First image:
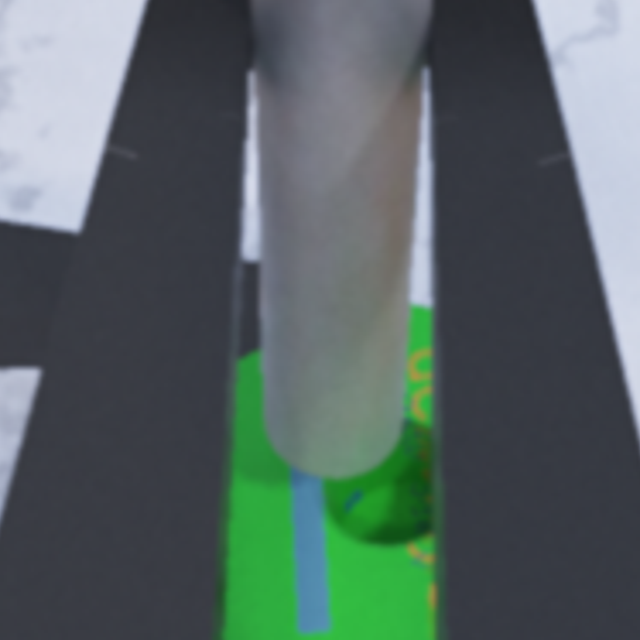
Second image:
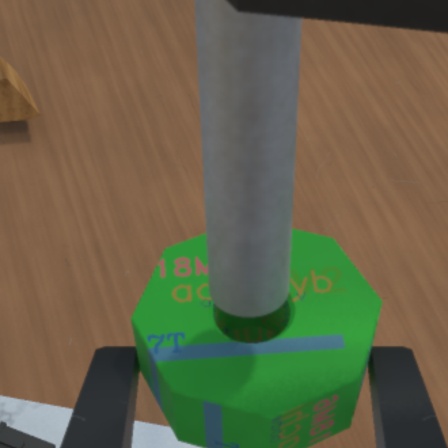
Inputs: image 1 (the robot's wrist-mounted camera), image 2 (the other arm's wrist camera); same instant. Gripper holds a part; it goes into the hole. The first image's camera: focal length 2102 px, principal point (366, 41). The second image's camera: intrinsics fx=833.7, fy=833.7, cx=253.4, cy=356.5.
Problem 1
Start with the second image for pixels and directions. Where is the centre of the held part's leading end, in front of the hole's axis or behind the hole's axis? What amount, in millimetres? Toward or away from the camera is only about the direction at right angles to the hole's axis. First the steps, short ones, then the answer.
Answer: The second image: leading end at (248, 291), hole at (251, 309)
The first image: leading end at (333, 419), hole at (390, 476)
Let g be the gap along the axis, d the offset away from the second image's camera, and s the offset to the right in the second image
s ≈ -0.5 mm
In the second image it looks 2.7 mm out along the axis: 0.61 g + 0.79 d = 2.7
In the first image it looks -4.0 mm across the axis (right is positive): 0.98 d - 0.21 s = -4.0
Solving: g = 9.9 mm, d = -4.2 mm
Final answer: in front, 4.2 mm

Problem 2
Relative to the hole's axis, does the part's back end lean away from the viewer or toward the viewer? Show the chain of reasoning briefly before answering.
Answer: Leading end at (248, 291)
30 mm back along its center line: (248, 121)
If it were straight, that would be at (250, 140)
The difference has a component of 20.3 px away from the viewer
At about 5.3 px/mm, that's 20.3 / 5.3 = 3.8 mm
Its back end leans asin(3.8 / 30) = 7° that way, so its leading end points toward the viewer
Final answer: away
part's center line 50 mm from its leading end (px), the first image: (340, 61)
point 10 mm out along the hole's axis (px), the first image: (379, 422)
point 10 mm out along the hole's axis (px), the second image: (252, 270)
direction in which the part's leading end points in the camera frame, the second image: [0.00, 0.67, 0.75]
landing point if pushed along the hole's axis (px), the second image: (248, 329)
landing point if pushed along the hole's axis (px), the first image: (346, 472)

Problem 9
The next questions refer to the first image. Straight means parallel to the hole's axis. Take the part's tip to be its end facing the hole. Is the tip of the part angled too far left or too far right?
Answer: Too far left

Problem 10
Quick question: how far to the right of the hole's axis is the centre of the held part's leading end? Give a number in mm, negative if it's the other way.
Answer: -3.9

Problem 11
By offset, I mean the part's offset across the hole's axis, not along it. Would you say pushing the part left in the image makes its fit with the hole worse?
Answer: Yes
